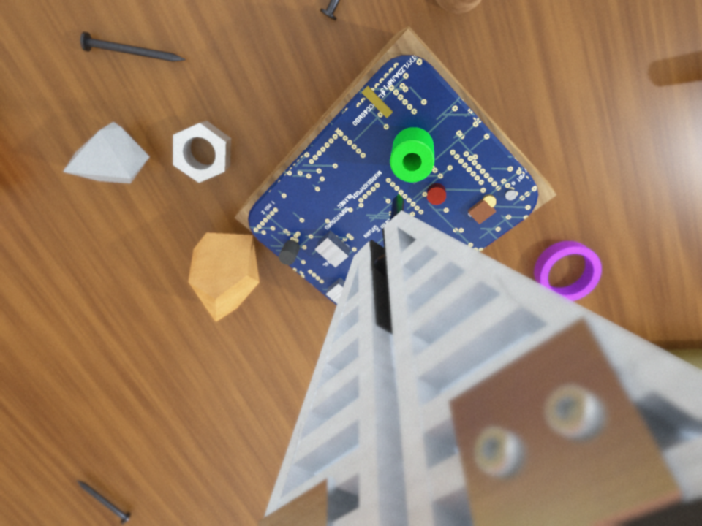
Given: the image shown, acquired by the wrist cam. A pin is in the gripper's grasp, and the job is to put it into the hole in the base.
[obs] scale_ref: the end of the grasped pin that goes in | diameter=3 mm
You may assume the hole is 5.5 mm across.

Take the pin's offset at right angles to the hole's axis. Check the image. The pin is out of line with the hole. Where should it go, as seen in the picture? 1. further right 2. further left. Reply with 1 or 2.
1

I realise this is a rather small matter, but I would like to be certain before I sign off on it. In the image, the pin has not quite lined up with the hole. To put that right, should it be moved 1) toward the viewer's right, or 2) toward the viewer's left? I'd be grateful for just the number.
1

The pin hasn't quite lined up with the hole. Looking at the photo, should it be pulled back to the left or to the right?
It should be pulled back to the right.

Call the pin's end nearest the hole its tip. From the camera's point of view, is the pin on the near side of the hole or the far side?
The far side.
